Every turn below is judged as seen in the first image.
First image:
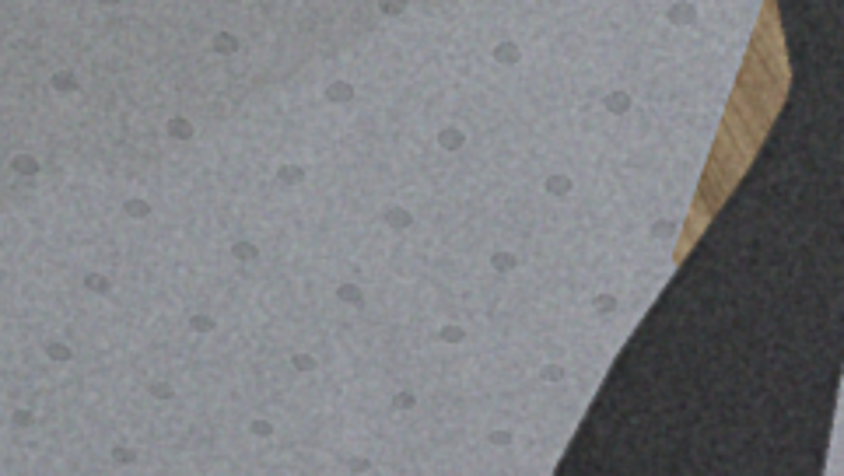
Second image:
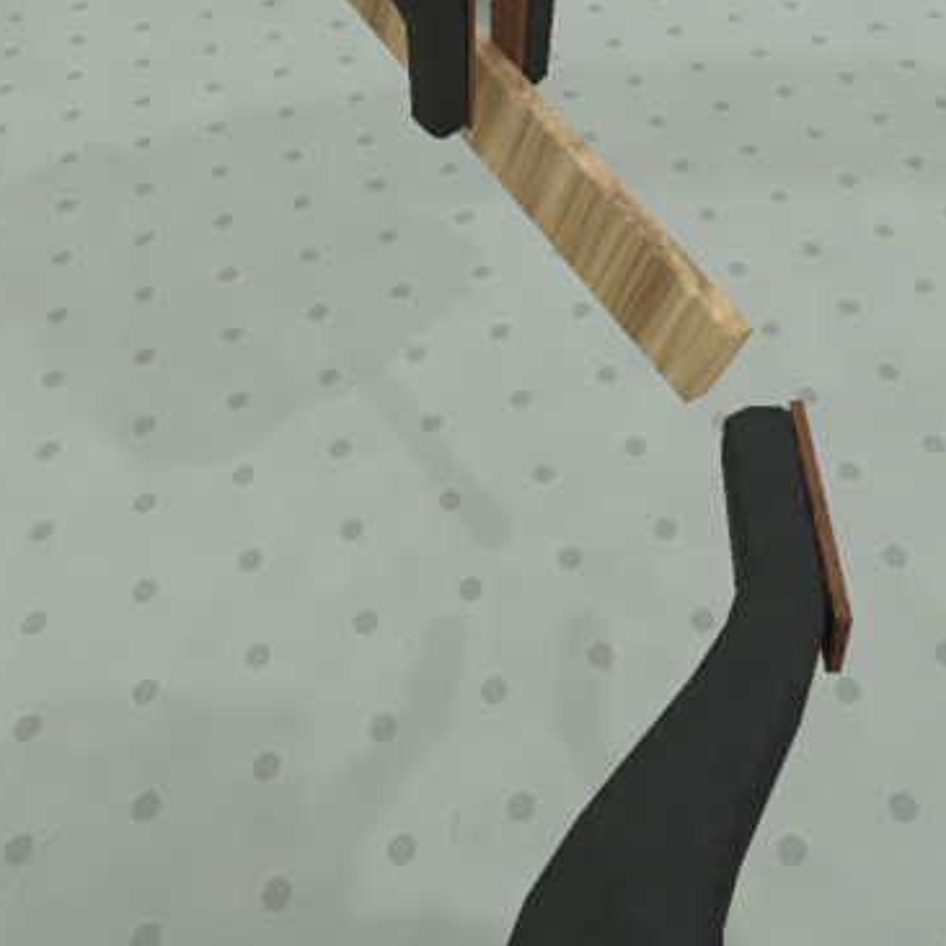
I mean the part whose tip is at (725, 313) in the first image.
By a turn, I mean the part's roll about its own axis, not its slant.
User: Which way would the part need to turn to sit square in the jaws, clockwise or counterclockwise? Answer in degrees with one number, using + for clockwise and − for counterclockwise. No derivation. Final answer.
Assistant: 20
